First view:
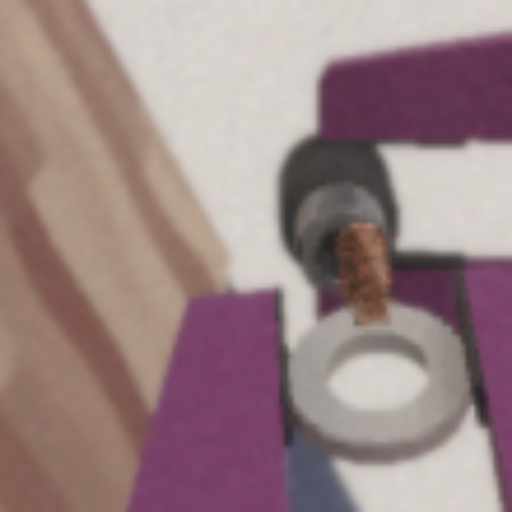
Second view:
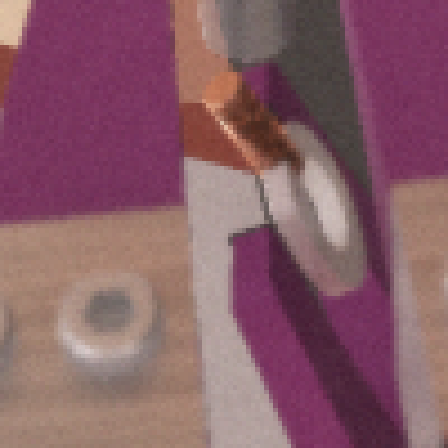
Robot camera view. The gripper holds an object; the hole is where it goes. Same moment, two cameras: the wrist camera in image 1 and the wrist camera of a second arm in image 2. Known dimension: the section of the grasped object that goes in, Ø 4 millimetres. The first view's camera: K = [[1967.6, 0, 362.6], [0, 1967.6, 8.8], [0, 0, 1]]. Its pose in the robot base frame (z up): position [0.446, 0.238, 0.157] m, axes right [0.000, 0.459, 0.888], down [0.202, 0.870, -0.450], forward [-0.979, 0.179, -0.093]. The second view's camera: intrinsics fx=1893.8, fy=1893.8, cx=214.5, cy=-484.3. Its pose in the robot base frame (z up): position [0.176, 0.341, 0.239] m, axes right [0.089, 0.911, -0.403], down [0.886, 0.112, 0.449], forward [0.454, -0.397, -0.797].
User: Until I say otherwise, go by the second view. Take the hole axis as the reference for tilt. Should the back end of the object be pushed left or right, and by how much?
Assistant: Left, 27.4°
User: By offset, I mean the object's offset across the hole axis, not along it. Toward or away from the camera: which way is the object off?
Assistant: Toward the camera
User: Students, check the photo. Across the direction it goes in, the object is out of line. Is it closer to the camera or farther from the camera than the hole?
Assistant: Closer
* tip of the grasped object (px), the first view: (361, 239)
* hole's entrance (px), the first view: (344, 254)
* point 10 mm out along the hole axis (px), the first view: (349, 292)
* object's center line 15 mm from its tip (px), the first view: (377, 376)
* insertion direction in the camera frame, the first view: [-0.05, -0.17, 0.98]
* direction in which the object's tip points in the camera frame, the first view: [-0.08, -0.61, 0.79]
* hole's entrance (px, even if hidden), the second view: (249, 32)
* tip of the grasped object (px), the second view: (221, 87)
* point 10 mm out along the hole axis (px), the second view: (256, 125)
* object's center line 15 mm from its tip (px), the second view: (311, 205)
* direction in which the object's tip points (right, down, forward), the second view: [-0.52, -0.79, -0.34]
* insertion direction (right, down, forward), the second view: [-0.06, -0.91, -0.41]
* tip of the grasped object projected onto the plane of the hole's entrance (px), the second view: (218, 45)
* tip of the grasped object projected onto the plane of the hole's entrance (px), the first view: (358, 223)
